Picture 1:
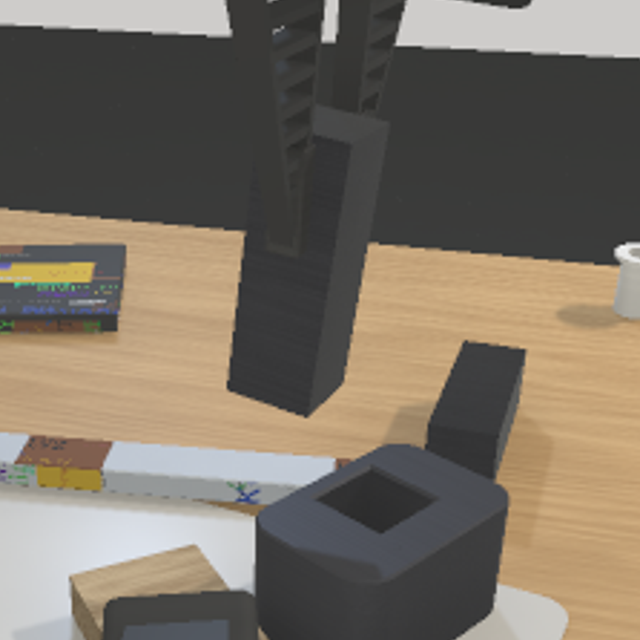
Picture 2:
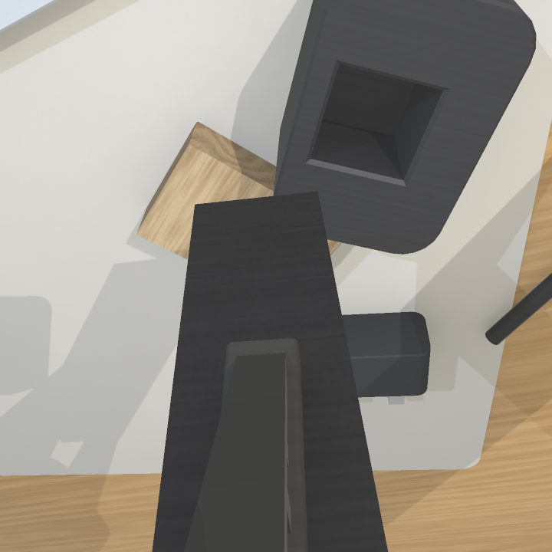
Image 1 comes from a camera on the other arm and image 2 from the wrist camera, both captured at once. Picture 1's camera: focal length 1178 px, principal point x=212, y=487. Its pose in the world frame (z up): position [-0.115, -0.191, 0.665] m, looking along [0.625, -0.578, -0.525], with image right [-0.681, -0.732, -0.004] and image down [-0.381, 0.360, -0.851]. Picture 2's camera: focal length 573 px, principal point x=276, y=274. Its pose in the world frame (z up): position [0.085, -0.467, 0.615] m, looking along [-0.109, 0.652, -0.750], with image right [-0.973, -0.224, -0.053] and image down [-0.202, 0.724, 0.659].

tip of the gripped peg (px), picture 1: x=285, y=387
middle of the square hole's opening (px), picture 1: x=375, y=497
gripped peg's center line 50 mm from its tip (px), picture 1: x=313, y=203
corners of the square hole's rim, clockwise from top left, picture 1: x=314, y=496, x=370, y=466, x=436, y=498, x=380, y=531
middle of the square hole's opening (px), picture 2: x=373, y=128
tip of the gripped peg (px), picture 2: x=262, y=247
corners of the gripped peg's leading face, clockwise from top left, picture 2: x=194, y=204, x=317, y=191, x=323, y=285, x=214, y=296
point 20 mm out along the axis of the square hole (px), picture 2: x=381, y=174
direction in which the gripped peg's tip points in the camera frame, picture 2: [-0.04, -0.63, 0.78]
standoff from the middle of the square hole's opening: 31.7 mm
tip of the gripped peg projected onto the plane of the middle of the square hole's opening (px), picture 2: x=272, y=166
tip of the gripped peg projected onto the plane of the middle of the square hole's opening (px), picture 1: x=282, y=489
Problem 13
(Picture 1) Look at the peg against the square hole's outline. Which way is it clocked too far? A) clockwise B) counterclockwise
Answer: B
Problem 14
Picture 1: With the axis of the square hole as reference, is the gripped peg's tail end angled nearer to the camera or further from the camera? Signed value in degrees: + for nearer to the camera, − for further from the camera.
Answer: 0.6
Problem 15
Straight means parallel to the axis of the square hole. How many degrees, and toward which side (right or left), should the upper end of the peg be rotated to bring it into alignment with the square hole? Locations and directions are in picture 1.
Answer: 6.0° to the left
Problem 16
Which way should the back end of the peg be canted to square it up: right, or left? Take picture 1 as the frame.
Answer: It should be canted left.
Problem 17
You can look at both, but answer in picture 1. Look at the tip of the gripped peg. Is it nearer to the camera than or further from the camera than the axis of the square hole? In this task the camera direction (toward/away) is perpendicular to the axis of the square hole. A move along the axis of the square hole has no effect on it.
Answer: further
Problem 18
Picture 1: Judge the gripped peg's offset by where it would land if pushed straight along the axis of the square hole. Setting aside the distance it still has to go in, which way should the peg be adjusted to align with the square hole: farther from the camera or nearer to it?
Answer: Nearer
